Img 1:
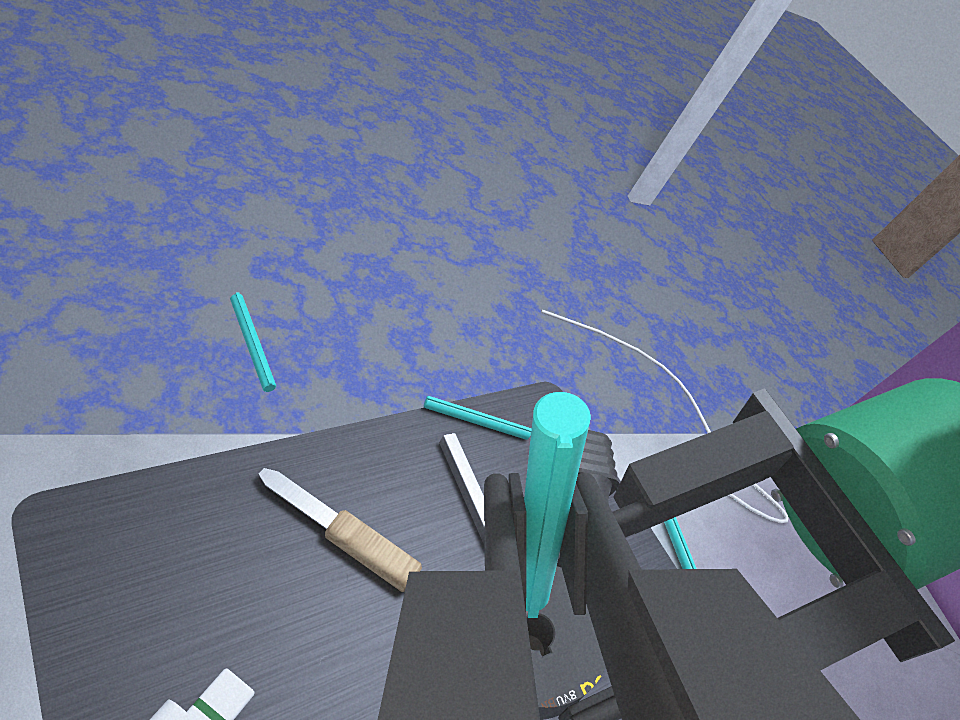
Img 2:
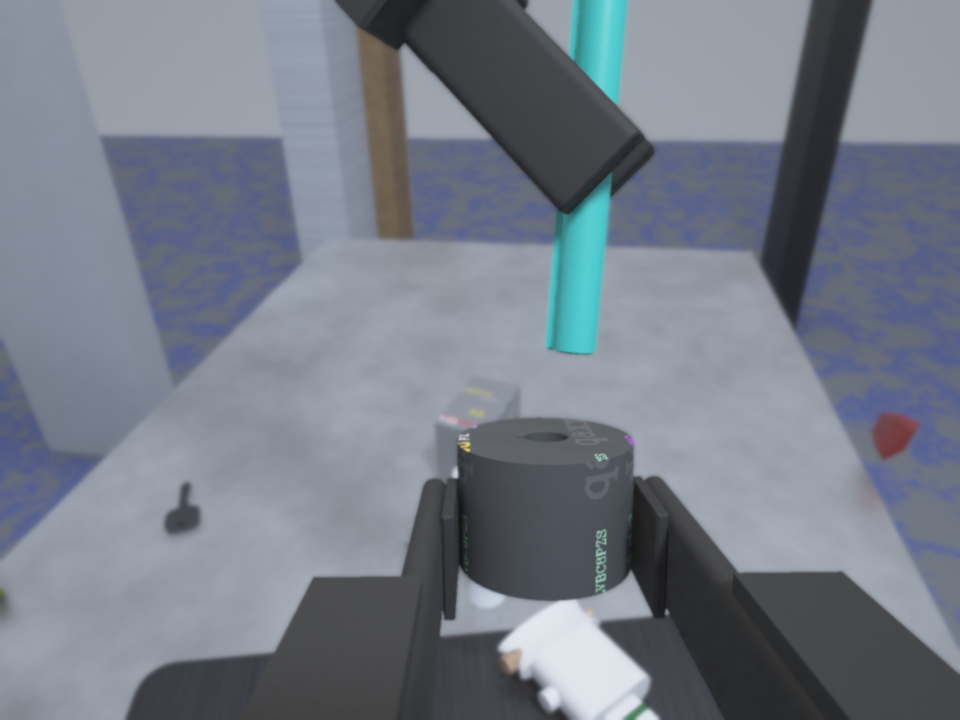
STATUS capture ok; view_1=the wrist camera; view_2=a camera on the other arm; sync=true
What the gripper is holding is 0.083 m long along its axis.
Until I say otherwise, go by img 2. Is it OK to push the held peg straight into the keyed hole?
No. Swing the held peg's rear end 4° to the left, pivoting on its tip. Turn it 22° anticlockwise, as seen from its rear end. Shift the held peg 6 mm to the left and 1 mm toward the viewer. Then push it straight in.

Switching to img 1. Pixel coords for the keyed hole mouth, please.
[536, 632]

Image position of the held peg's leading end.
[531, 594]

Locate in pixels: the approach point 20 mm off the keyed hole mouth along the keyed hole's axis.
[544, 613]

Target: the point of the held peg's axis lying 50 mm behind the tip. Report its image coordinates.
[546, 506]

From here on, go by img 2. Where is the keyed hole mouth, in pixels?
[546, 435]

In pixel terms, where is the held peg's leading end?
[573, 352]

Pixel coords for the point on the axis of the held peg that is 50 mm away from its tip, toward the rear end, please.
[595, 104]

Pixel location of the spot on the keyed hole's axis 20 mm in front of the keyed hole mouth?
[546, 342]

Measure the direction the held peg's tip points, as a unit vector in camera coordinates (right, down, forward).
[-0.06, 0.99, 0.15]

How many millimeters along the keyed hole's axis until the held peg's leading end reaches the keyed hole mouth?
18 mm

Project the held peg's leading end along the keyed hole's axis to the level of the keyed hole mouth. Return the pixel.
[573, 434]

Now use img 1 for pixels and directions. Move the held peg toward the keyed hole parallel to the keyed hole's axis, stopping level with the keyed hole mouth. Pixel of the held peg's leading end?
[525, 612]

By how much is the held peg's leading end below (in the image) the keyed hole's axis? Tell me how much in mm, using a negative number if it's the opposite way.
-5
